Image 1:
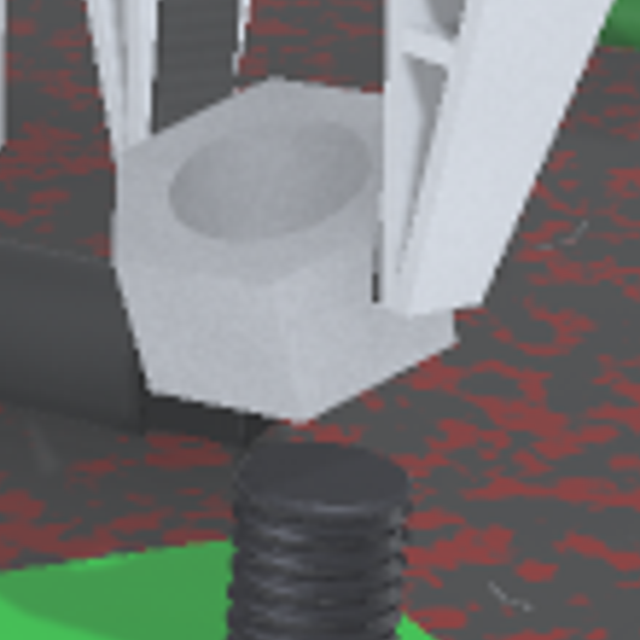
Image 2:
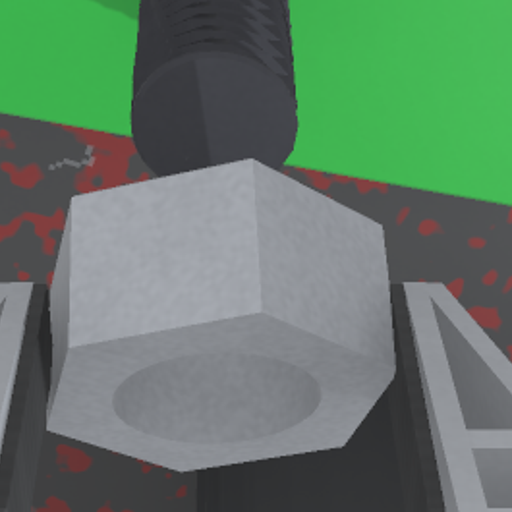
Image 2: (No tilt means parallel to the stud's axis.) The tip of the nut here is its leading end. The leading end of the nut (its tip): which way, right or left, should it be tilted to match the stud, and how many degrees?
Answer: Right, 2°
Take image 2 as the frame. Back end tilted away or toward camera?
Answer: away
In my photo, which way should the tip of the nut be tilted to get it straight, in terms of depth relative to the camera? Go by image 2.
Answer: Away from the camera
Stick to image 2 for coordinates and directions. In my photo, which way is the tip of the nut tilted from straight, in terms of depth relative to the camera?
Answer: Toward the camera
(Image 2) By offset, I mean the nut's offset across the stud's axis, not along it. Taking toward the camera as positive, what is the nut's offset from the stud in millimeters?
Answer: -3.8 mm
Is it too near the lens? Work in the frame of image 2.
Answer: No
